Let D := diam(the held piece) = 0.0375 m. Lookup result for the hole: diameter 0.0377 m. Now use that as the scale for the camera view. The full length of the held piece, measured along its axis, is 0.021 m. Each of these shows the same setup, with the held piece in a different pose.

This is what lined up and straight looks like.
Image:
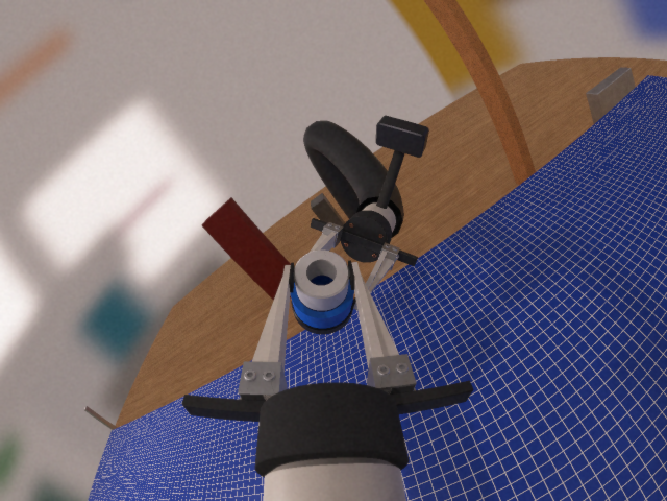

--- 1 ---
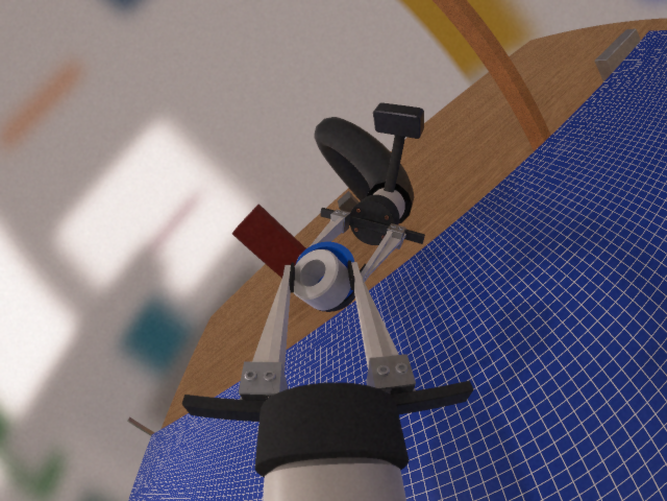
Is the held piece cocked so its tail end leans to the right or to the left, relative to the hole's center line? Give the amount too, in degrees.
19° left
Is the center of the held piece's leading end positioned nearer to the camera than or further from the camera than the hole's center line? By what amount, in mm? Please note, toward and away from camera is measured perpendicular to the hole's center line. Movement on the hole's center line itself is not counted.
21.2 mm nearer
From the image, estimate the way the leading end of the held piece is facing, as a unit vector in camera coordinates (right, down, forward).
[0.47, 0.50, 0.73]

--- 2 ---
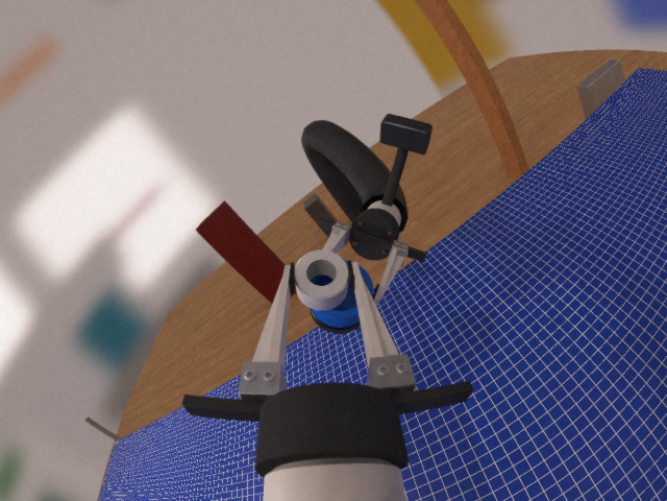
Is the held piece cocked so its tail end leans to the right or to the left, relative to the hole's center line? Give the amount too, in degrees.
0°
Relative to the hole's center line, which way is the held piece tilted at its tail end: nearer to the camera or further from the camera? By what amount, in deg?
1° nearer
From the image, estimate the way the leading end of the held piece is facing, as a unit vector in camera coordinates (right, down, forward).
[-0.02, 0.56, 0.83]

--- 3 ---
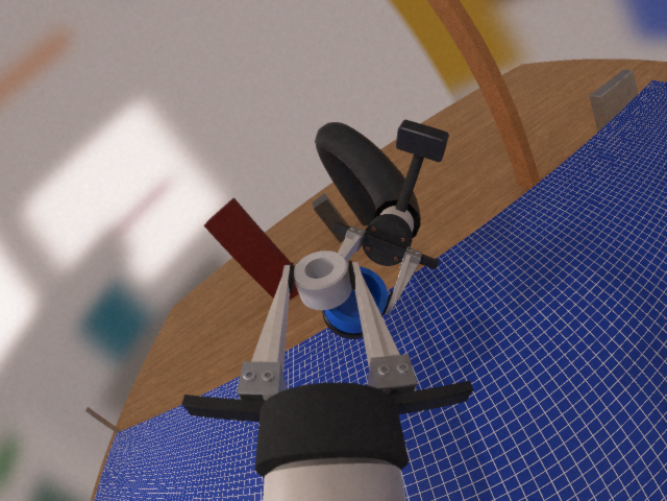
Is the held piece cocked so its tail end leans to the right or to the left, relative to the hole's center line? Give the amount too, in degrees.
13° left
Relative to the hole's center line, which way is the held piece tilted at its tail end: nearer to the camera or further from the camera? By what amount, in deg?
16° further
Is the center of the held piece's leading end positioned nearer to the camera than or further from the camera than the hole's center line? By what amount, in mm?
2.4 mm nearer
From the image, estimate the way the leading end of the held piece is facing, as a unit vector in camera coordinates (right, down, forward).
[0.19, 0.77, 0.61]

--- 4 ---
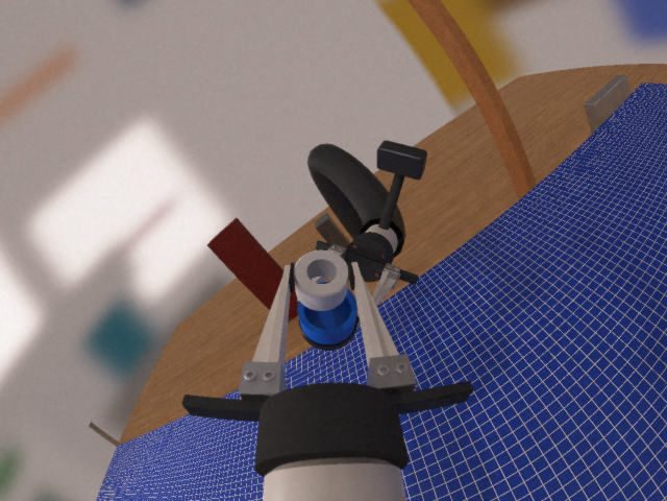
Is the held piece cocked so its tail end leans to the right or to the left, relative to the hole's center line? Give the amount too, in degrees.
4° right
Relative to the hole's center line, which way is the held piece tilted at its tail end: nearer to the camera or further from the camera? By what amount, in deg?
0°
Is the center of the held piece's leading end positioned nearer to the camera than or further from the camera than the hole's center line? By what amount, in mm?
4.3 mm further
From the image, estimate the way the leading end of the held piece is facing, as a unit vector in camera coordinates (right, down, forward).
[-0.05, 0.62, 0.78]

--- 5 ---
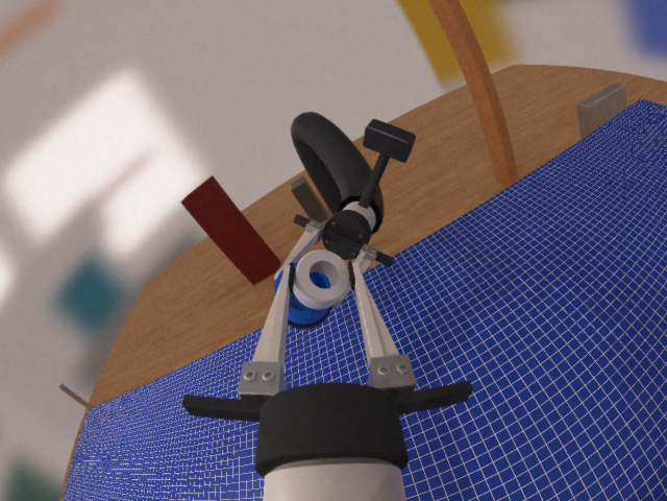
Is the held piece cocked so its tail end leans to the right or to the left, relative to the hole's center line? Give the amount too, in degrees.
8° right
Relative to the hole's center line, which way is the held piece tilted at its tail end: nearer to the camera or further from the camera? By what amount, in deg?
4° nearer
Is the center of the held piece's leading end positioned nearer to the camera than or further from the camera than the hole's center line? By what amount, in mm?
3.1 mm nearer
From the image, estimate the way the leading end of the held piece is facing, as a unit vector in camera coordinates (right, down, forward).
[-0.26, 0.42, 0.87]

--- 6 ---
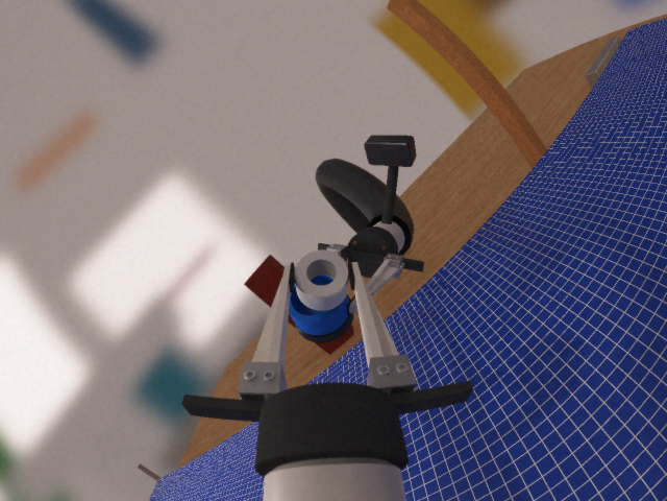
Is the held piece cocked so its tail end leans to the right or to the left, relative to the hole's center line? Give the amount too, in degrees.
8° right
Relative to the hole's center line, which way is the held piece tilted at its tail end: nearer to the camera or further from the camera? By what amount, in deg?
14° nearer
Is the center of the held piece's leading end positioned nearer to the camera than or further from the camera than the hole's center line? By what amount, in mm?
2.7 mm nearer
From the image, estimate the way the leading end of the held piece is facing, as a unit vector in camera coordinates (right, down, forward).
[-0.01, 0.57, 0.82]

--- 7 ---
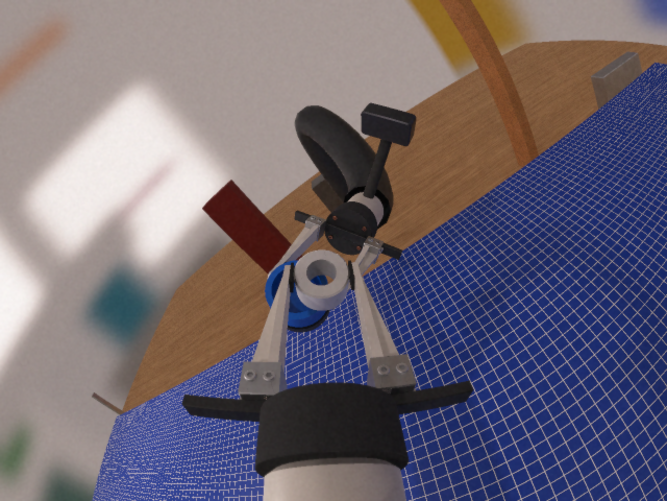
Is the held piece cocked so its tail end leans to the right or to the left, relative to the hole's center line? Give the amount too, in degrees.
2° right
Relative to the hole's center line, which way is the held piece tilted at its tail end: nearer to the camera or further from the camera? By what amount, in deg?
4° further
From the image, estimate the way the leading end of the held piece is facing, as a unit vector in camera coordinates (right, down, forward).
[-0.01, 0.57, 0.82]
